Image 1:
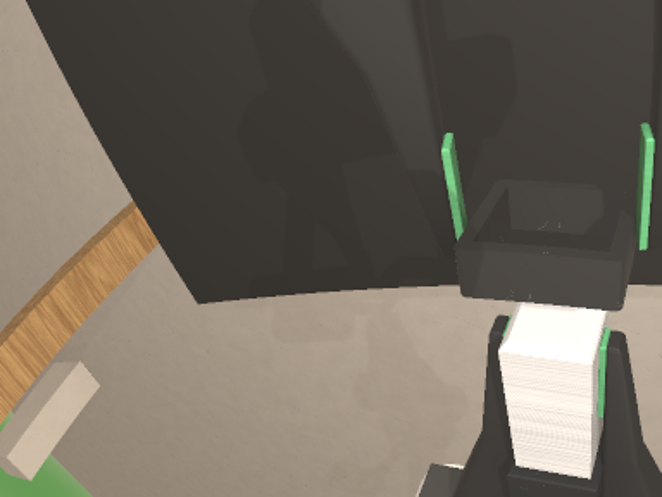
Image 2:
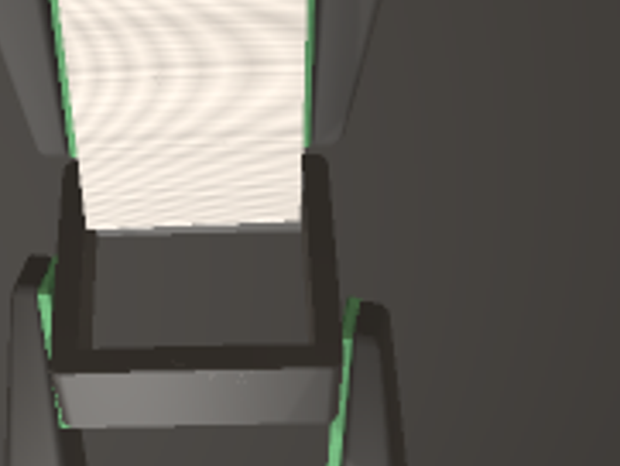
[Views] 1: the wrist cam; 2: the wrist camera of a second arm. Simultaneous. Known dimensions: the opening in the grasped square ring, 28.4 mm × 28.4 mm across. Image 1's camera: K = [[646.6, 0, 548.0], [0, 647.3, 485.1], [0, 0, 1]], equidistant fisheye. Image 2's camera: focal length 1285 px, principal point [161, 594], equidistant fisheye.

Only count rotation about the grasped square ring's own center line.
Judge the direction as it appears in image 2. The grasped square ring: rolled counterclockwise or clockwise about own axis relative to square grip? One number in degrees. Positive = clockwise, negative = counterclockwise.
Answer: -13

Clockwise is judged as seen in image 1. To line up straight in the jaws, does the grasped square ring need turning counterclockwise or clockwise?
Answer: counterclockwise

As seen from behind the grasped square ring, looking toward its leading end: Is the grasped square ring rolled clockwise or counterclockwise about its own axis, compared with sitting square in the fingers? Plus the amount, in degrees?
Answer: clockwise, 13°

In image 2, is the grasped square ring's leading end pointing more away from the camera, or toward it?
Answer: toward
